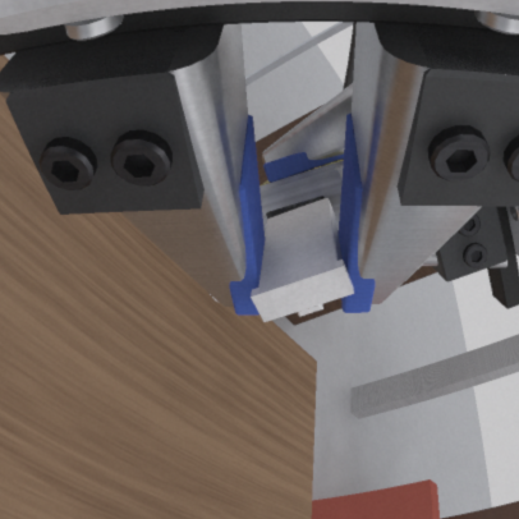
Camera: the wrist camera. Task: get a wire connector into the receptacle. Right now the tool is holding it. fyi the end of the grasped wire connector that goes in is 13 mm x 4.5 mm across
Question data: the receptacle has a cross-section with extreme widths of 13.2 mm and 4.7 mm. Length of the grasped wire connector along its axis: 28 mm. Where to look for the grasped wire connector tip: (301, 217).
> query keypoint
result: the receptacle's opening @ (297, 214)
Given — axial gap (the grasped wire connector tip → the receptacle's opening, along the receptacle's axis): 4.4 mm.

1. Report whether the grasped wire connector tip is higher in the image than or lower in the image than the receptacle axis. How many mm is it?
higher, 0.6 mm
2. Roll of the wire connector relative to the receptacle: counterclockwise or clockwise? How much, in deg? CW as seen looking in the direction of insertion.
counterclockwise, 1 deg
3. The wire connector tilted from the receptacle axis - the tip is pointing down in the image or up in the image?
up
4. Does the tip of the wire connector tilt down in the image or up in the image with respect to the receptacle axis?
up
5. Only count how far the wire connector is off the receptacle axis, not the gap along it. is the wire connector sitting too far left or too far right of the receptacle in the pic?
too far right
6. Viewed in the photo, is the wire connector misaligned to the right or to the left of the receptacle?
Right
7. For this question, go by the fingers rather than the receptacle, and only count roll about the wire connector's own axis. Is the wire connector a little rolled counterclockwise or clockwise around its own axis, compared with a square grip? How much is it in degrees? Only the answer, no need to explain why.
counterclockwise, 20 deg
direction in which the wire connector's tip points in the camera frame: [-0.03, -0.48, 0.88]
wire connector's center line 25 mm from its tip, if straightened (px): (268, 260)
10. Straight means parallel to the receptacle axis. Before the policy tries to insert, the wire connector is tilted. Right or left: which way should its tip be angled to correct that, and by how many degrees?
Right, 11 degrees
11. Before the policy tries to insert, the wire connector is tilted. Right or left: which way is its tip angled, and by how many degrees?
Left, 11 degrees
